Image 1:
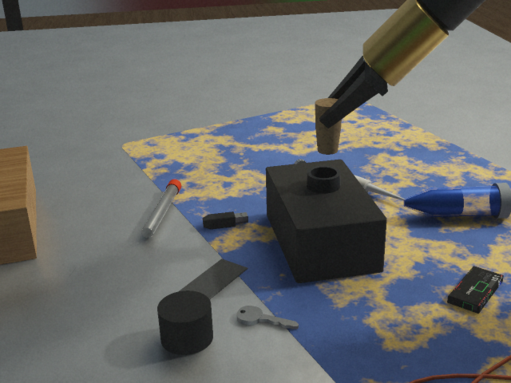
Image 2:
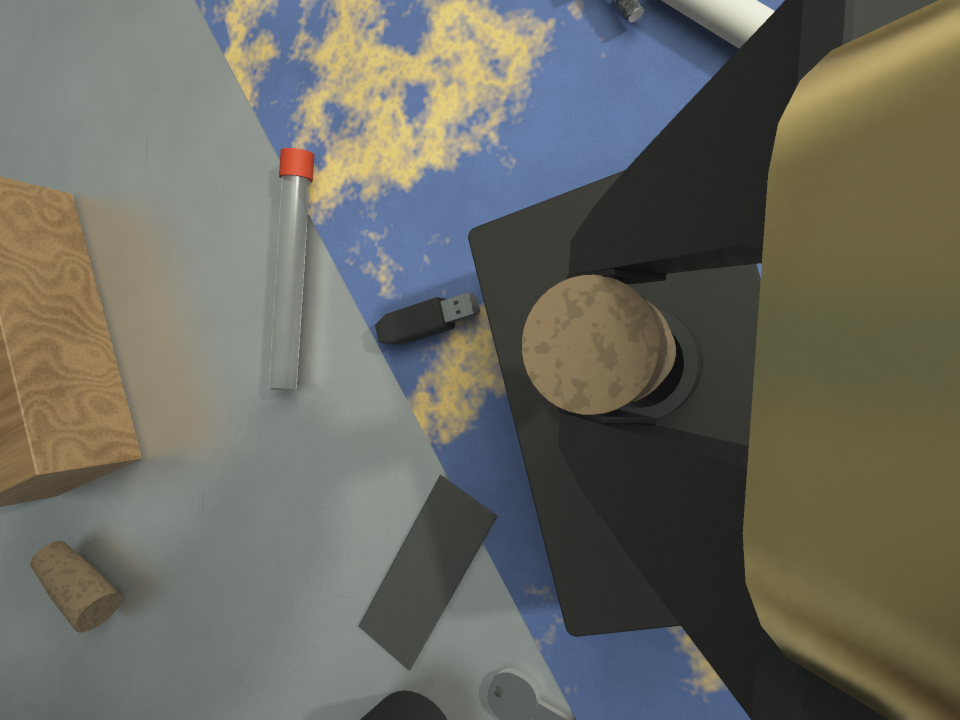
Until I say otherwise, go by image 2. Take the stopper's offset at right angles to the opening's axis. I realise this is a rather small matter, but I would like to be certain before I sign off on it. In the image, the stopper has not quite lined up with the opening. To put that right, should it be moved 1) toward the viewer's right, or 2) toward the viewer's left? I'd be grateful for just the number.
2

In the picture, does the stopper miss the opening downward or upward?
It misses upward in the picture.
